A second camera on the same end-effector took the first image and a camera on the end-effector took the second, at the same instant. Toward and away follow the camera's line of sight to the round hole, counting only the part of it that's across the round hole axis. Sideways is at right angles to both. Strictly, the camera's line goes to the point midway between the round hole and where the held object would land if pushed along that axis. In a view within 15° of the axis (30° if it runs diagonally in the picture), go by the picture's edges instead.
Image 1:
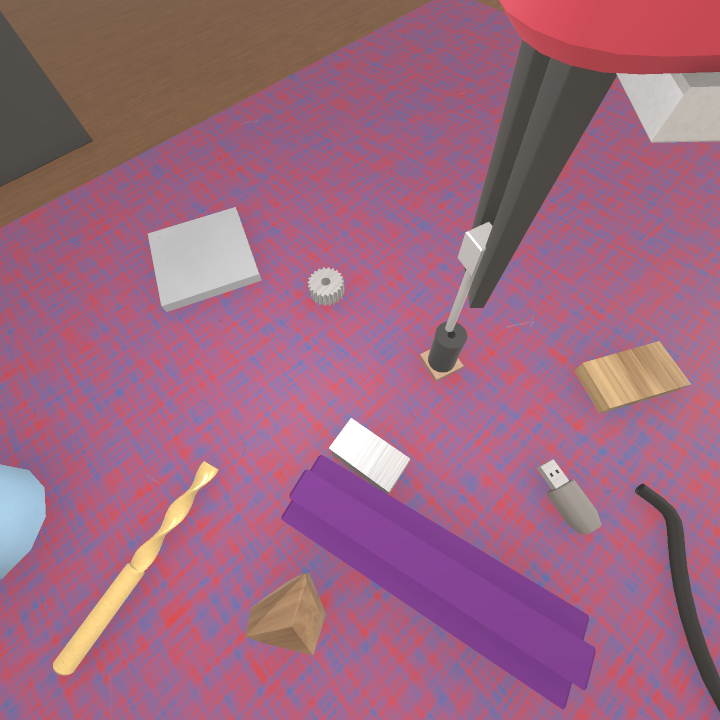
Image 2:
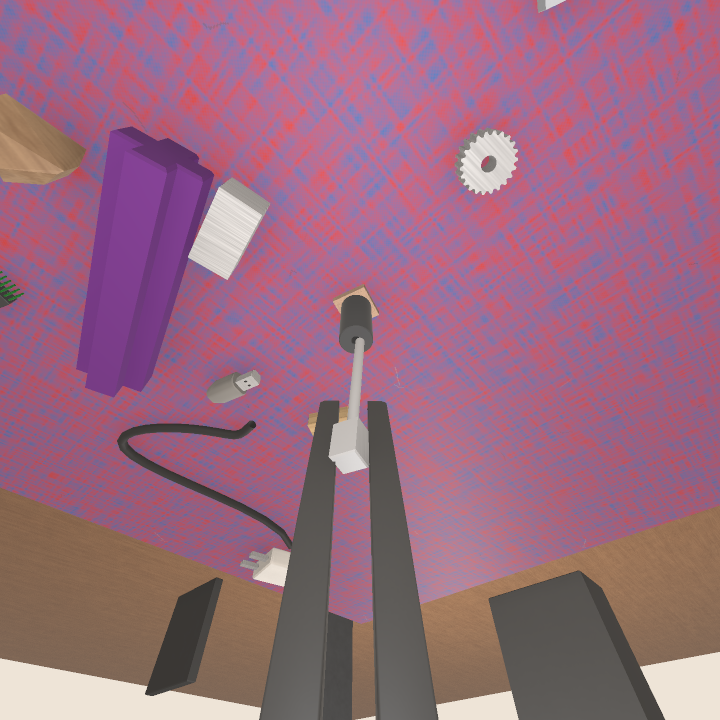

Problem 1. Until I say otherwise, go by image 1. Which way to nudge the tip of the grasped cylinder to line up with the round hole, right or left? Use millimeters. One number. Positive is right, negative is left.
2.2
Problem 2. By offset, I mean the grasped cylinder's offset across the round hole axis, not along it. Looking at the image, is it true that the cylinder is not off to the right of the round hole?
Yes
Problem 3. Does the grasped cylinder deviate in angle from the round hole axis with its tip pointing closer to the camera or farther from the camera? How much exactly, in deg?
farther, 3.2°
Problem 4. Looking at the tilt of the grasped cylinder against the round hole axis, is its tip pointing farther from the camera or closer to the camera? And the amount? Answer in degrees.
farther, 3.2°
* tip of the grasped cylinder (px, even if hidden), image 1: (449, 328)
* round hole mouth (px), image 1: (451, 334)
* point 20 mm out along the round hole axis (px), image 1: (459, 313)
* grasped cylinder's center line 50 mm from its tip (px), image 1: (472, 268)
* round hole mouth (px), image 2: (356, 340)
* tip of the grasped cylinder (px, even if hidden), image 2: (360, 340)
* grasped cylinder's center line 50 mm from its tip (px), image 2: (352, 420)
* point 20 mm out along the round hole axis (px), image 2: (355, 367)
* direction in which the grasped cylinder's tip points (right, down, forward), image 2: [0.05, -0.60, 0.80]
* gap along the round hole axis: 2.5 mm
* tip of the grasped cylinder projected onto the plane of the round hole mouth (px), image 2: (360, 337)
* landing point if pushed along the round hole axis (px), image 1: (448, 331)
